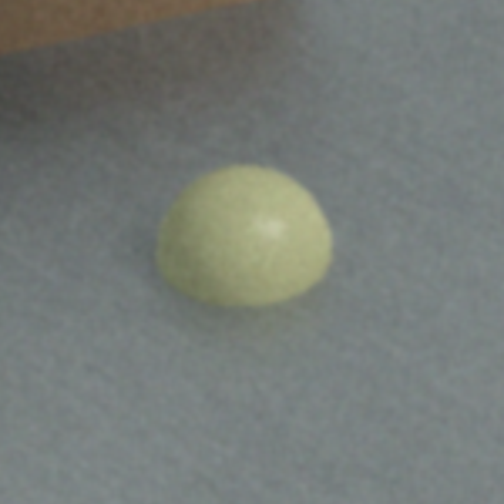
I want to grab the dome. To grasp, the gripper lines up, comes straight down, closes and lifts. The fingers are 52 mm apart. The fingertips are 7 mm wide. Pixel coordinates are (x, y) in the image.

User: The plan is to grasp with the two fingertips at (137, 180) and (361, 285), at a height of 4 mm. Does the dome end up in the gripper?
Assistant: Yes.
